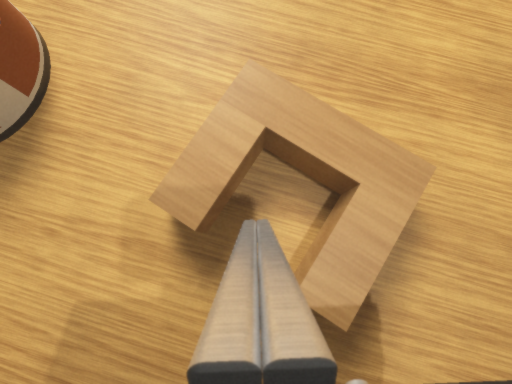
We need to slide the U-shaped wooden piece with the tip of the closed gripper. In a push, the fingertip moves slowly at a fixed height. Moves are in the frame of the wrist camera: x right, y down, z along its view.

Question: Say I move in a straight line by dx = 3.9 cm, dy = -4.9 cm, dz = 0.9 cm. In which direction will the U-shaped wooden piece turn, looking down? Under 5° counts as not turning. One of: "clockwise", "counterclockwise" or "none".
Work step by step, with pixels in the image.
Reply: The push goes from (256, 236) to (342, 125).
In the image, it goes mostly up.
The center of mass is at (296, 178).
The push's line passes through the center of mass.
Pushing up, through the center of mass, slides it with almost no turn.
Answer: none
